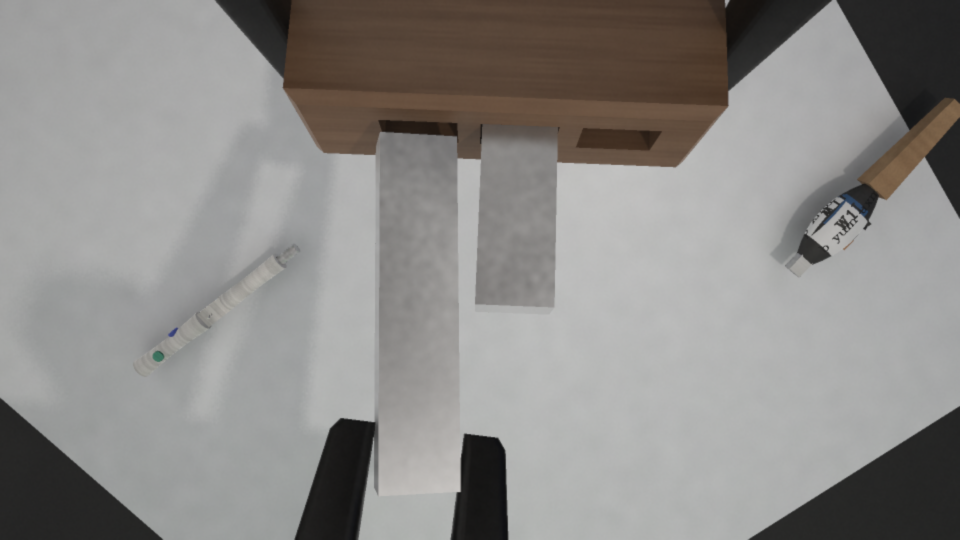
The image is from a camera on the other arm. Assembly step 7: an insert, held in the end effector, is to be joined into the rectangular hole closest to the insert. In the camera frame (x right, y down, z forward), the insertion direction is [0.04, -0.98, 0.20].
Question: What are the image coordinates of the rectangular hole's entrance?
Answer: [419, 131]

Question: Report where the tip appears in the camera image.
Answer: [415, 141]

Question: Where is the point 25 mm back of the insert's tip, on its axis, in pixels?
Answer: [415, 288]

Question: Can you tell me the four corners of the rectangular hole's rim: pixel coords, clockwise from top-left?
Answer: [378, 119], [457, 122], [458, 142], [384, 139]

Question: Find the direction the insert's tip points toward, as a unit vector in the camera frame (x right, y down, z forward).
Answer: [-0.01, -0.99, 0.13]

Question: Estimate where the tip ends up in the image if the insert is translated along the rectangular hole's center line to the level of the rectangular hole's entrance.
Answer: [416, 125]

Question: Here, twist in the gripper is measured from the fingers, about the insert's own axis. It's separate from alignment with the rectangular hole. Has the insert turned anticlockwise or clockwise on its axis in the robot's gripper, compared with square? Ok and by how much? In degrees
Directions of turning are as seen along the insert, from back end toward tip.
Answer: 10° clockwise

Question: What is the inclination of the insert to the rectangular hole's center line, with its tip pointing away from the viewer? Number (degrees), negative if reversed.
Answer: -4

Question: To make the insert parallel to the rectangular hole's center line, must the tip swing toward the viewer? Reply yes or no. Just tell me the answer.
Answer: no

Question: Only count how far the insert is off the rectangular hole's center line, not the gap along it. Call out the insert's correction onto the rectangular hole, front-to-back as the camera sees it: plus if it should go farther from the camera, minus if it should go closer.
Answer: +2.5 mm

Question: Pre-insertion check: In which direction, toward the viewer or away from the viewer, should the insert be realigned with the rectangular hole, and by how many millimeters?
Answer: Away from the viewer, 2.5 mm

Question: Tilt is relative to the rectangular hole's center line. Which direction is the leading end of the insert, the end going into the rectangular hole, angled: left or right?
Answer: left

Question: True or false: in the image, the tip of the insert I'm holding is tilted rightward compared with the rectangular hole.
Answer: False

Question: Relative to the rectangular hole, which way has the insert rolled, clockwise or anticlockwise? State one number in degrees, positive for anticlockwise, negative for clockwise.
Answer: -13

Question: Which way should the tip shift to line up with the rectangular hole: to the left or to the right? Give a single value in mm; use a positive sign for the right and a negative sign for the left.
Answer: +0.6
